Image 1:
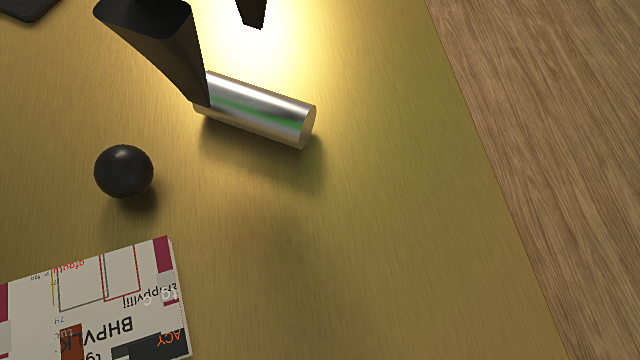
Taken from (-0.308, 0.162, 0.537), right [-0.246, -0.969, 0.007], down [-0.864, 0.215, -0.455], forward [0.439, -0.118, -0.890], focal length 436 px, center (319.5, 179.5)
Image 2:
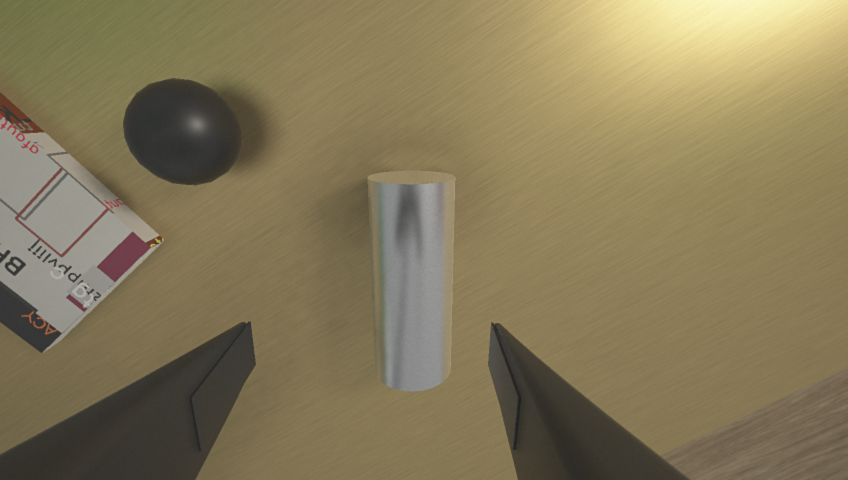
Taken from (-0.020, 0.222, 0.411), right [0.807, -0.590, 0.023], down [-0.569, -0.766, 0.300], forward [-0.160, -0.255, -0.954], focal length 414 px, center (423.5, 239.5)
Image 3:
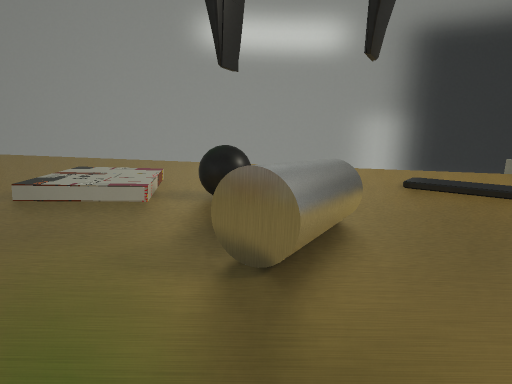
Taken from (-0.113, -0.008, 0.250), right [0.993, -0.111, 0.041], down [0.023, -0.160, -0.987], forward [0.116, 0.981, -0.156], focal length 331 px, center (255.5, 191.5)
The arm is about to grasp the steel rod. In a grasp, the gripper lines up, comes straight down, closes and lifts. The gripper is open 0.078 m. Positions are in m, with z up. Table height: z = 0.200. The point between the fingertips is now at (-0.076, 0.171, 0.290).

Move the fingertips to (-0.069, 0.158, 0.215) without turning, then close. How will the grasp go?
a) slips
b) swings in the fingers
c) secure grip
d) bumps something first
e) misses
c

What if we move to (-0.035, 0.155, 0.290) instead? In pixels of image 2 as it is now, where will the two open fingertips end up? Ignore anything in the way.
(381, 312) and (618, 313)

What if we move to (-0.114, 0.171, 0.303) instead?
(144, 430) and (394, 429)
